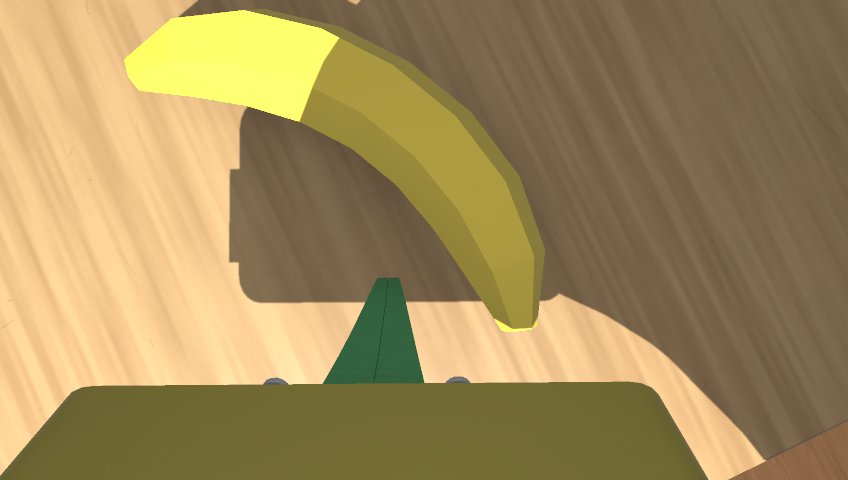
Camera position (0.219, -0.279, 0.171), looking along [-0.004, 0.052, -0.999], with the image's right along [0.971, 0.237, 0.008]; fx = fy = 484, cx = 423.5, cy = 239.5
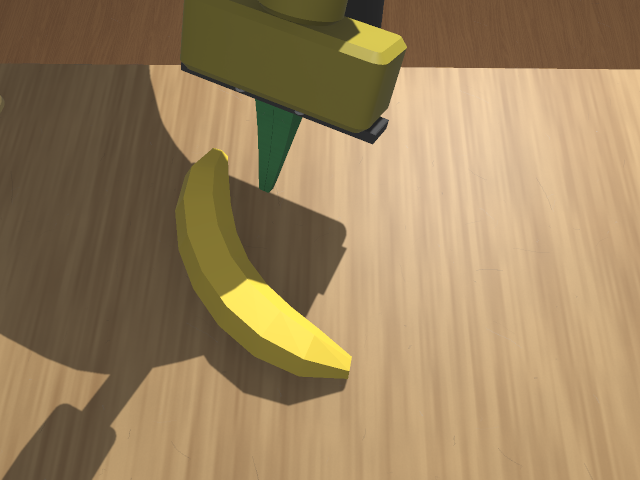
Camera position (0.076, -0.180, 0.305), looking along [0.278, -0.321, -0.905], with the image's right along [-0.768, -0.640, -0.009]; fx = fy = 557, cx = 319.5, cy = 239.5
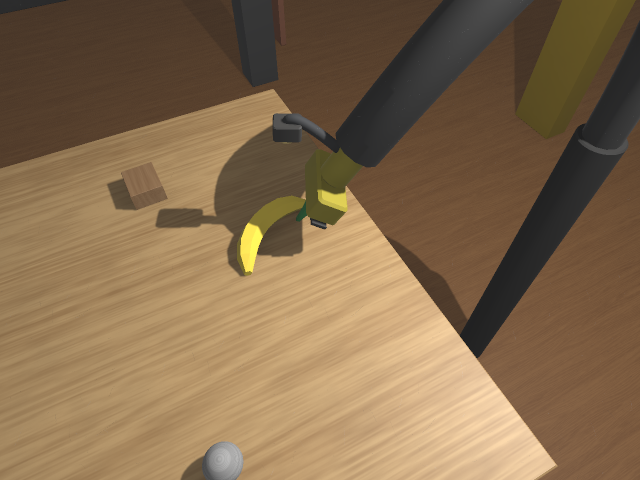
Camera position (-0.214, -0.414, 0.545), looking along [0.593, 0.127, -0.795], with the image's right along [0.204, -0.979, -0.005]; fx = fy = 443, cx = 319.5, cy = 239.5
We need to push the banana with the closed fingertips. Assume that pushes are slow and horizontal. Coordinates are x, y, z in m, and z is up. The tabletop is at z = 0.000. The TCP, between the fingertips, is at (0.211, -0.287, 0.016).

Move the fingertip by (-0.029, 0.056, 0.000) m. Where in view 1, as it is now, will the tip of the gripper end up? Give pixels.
(345, 93)

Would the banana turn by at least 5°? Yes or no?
No

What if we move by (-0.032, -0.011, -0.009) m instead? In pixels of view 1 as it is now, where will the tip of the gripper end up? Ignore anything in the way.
(289, 290)

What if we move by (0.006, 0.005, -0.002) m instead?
(410, 271)
